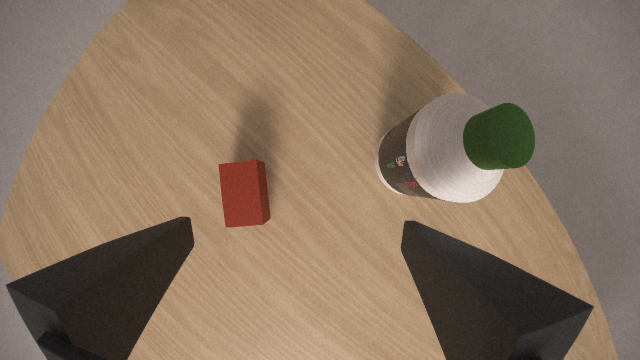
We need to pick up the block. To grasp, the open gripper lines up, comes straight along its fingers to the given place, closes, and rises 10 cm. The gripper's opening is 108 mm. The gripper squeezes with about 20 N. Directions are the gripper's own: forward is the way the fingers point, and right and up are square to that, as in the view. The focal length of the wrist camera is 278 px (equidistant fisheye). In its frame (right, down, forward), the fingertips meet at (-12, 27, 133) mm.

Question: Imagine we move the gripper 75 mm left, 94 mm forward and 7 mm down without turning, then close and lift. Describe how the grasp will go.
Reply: It's held firmly, and lifts cleanly.
